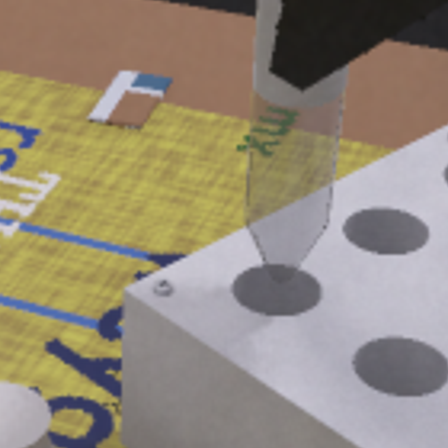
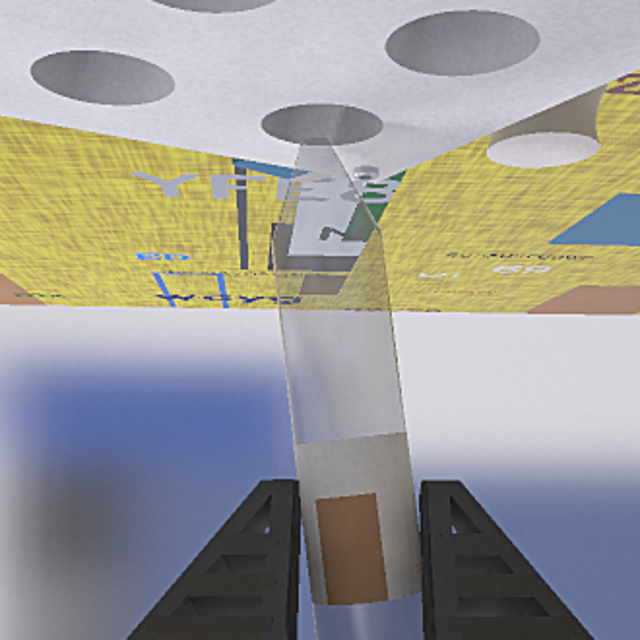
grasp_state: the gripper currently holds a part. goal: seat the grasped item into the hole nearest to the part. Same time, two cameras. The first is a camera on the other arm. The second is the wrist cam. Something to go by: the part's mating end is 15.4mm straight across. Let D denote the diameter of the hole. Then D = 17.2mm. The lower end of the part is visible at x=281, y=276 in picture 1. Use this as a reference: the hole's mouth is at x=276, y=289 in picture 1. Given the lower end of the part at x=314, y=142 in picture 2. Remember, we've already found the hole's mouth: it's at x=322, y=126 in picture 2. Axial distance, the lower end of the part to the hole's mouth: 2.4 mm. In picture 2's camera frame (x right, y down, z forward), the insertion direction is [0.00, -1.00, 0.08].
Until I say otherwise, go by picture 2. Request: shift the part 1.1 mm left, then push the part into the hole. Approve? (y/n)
No. That move goes the wrong way. Swing the part's rear end 7° left, pivoting on its leading end. Shift the part 1.1 mm right. Then guide it straight in.
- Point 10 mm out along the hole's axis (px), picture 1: x=282, y=244
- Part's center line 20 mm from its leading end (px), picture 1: x=289, y=188
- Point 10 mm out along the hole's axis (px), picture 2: x=322, y=196
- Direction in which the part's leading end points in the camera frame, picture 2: [-0.12, -0.99, 0.08]
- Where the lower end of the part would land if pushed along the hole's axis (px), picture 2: x=314, y=125
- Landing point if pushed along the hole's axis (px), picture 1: x=279, y=287
